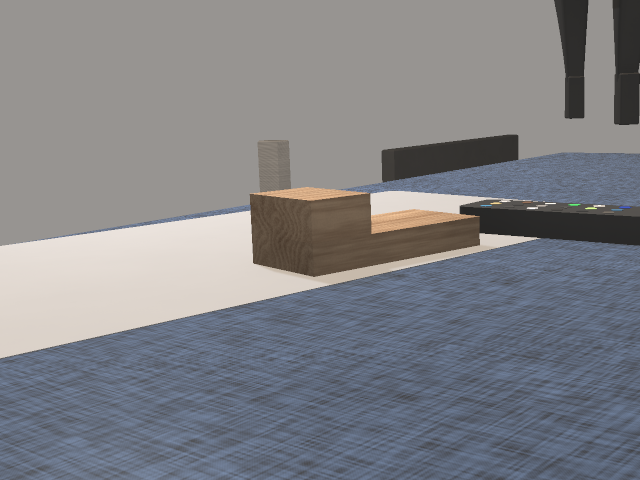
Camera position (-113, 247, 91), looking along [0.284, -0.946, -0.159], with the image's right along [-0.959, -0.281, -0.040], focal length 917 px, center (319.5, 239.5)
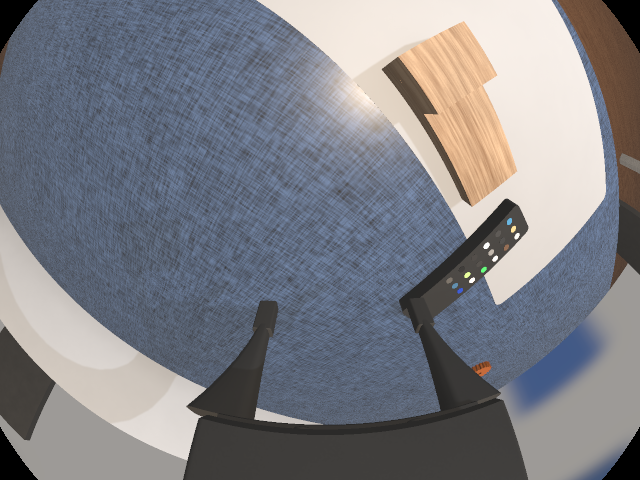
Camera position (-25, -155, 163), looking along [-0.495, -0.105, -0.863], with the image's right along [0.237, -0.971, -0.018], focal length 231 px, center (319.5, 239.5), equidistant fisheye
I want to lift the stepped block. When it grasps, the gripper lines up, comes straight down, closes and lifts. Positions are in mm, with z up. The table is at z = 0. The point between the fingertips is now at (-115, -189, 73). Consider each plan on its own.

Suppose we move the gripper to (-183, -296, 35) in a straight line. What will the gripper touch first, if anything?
Nothing

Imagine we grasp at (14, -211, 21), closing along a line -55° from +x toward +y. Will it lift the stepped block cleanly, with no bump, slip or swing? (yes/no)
no

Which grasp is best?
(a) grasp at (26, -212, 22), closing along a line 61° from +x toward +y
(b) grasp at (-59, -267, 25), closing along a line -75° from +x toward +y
(a)

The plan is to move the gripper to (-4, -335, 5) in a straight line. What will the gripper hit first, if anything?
The stepped block

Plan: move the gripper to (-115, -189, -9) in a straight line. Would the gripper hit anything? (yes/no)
yes

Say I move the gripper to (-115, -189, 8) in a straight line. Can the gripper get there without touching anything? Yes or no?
Yes
